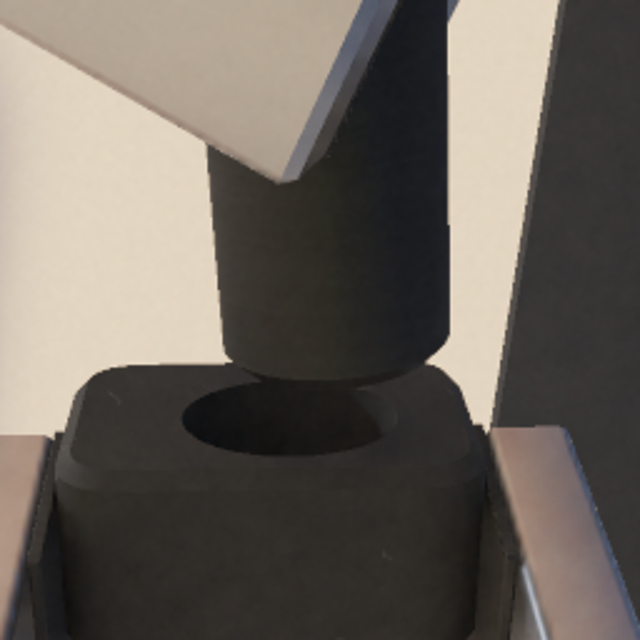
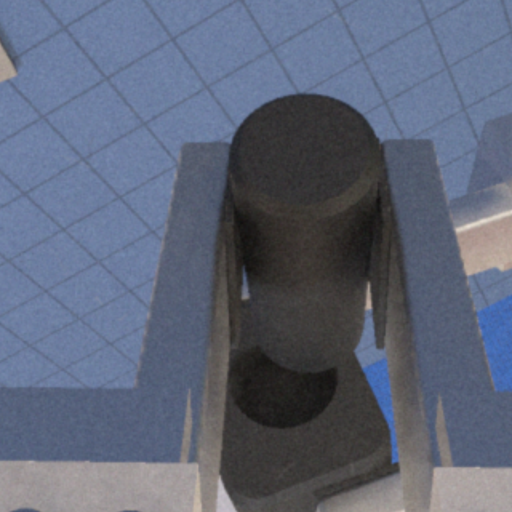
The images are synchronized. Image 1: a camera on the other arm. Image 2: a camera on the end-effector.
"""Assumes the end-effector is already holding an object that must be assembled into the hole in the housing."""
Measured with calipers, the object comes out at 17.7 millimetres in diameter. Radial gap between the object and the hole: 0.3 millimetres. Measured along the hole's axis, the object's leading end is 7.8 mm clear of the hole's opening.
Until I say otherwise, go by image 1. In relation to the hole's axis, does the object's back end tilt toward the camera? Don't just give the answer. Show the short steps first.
If it were straight, the object would be seen about 72° from end-on
It's seen about 69° from end-on
Its back end leans 72 - 69 = 3° toward the camera, so its leading end points away from the camera
Answer: yes
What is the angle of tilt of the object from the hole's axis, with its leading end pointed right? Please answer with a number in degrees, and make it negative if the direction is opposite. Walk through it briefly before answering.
Leading end at (336, 352)
10 mm back along its center line: (330, 227)
If it were straight, that would be at (338, 225)
The difference has a component of 8.7 px left
At about 13.3 px/mm, that's 8.7 / 13.3 = 0.7 mm
Its back end leans asin(0.7 / 10) = 4° that way, so its leading end points right
Answer: 4
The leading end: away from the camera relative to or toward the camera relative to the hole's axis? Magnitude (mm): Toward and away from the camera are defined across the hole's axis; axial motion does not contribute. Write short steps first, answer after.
Image 1: leading end at (336, 352), hole at (289, 416)
Image 2: leading end at (308, 324), hole at (282, 376)
Let g be the gap along the axis, d the offset away from image 1's camera, and s the offset to the right in image 1
s ≈ 3.8 mm
In image 1 it looks 5.0 mm out along the axis: 0.94 g + 0.35 d - 0.01 s = 5.0
In image 2 it looks 6.2 mm across the axis (right is positive): -1.0 d - 0.08 s = 6.2
Solving: g = 7.8 mm, d = -6.5 mm
Answer: toward, 6.5 mm
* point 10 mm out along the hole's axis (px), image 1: (289, 301)
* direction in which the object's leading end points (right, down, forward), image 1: [0.11, 0.85, 0.51]
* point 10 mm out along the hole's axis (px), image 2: (276, 351)
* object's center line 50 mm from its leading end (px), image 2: (303, 154)
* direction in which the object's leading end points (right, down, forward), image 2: [0.10, 0.44, 0.89]
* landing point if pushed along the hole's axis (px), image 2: (312, 344)
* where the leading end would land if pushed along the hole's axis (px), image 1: (334, 444)
